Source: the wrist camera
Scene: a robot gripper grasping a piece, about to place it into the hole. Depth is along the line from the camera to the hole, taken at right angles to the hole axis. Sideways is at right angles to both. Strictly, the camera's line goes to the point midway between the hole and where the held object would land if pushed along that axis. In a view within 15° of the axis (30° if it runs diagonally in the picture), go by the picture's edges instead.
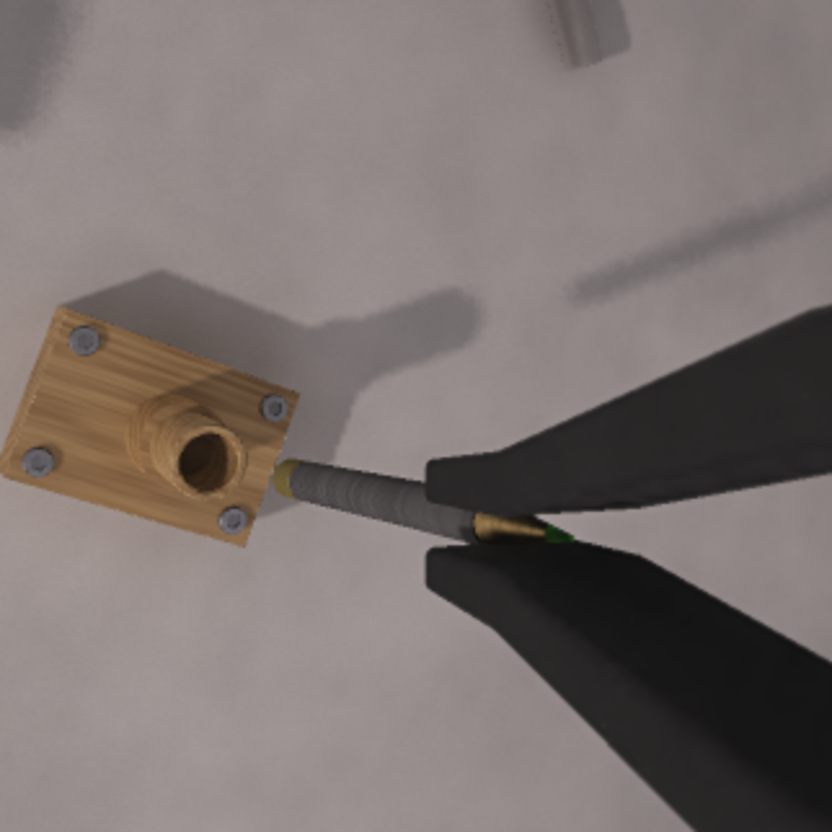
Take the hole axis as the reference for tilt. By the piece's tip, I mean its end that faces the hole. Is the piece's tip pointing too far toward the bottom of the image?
Yes

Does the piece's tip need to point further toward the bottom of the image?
No

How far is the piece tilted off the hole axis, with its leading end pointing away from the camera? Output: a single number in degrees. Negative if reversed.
-3

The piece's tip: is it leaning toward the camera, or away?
toward

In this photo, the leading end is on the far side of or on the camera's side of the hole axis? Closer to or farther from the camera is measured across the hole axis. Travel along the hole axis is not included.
Far side

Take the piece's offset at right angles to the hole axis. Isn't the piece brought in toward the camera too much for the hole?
No
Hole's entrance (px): (209, 462)
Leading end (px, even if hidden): (288, 477)
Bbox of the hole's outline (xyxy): [180, 433, 238, 491]
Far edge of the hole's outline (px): (233, 476)
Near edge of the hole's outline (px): (184, 448)
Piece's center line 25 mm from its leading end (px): (348, 490)
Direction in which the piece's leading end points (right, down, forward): [-0.53, -0.02, 0.85]
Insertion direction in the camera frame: [-0.43, -0.09, 0.90]
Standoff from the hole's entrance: 15.5 mm
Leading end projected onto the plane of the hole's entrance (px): (264, 464)
